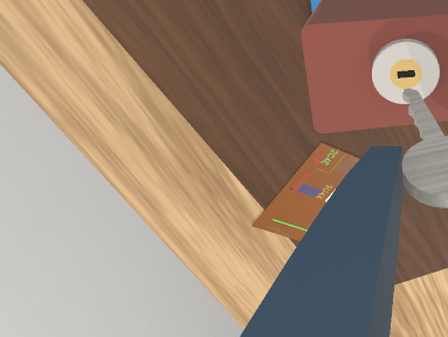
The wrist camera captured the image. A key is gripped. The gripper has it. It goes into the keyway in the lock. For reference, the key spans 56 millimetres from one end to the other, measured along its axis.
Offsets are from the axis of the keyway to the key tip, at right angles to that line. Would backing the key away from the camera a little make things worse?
Yes
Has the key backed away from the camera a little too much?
Yes
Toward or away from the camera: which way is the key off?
Away from the camera
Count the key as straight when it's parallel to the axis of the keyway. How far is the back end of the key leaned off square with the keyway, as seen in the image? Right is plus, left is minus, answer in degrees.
11.8°
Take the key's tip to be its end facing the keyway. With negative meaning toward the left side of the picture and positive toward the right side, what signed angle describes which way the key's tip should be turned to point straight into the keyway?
+11.8°
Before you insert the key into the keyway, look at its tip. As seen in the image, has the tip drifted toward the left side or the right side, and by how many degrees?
The left side, 11.8 degrees
